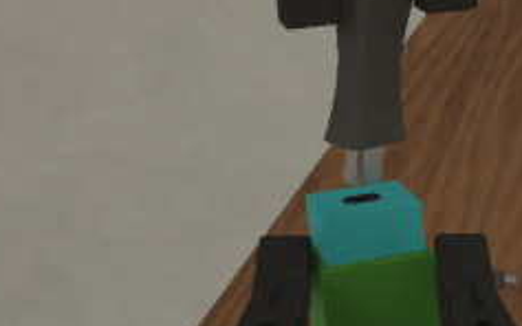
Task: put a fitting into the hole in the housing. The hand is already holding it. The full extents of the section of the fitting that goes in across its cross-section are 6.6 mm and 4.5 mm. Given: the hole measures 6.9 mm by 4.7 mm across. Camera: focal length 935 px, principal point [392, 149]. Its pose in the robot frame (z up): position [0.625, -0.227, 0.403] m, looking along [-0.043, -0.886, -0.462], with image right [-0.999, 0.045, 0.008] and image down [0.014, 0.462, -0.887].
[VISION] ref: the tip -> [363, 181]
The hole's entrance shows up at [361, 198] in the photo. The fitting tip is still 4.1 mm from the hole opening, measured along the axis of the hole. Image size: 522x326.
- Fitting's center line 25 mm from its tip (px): [370, 39]
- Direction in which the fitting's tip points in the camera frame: [-0.06, 0.95, 0.30]
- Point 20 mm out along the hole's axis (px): [351, 88]
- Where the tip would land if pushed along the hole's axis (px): [365, 203]
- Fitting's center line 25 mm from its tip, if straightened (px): [350, 38]
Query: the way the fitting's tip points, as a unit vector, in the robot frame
[0.06, 0.17, -0.98]
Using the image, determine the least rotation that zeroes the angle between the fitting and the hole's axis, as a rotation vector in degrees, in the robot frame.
[3, 8, 1]
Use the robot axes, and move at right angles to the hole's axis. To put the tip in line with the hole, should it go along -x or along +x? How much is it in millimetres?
+x, 0.6 mm
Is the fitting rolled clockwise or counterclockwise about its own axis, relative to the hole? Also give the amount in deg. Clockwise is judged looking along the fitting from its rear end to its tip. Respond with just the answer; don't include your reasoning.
Counterclockwise, 27 degrees
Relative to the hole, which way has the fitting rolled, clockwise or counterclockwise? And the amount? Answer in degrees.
Counterclockwise, 27 degrees
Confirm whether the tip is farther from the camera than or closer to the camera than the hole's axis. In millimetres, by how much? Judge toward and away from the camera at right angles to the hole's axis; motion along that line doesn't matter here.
Closer, 3.2 mm
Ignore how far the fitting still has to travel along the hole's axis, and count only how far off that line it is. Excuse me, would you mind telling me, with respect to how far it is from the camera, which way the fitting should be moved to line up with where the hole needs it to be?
Farther from the camera
